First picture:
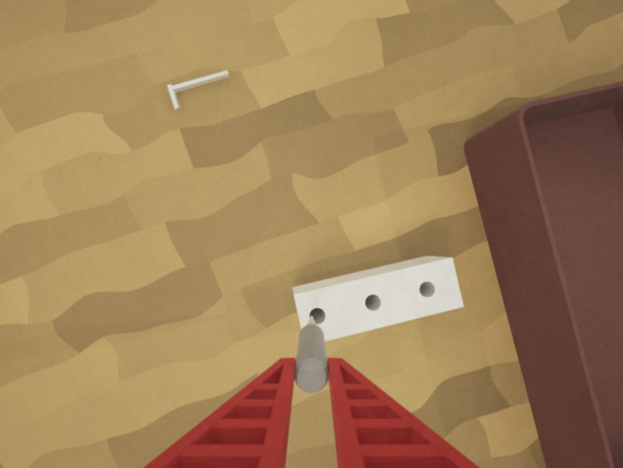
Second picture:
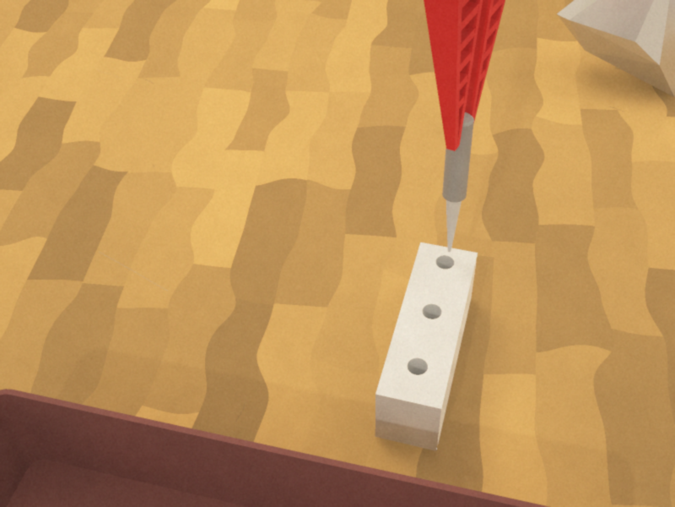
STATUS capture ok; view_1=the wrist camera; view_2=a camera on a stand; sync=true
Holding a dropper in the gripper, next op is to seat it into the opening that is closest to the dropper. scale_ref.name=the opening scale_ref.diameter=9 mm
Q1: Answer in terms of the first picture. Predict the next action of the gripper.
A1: Tilt the dropper's rear end 4° to the right and 2° toward the top of the picture, pivoting on its leading end. Move the dropper 3.6 mm to the right. Then push it straight in.
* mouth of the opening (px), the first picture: [317, 316]
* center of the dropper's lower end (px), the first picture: [311, 317]
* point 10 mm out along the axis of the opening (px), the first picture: [319, 320]
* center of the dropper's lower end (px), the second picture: [449, 251]
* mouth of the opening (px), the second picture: [444, 262]
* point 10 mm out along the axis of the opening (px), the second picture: [446, 248]
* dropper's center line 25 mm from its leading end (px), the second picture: [452, 210]
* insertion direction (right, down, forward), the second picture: [0.03, 0.68, 0.73]
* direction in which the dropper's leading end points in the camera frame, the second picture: [0.02, 0.74, 0.67]
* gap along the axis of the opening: 4.6 mm
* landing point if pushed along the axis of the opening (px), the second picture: [448, 257]
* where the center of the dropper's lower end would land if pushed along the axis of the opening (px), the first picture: [310, 315]
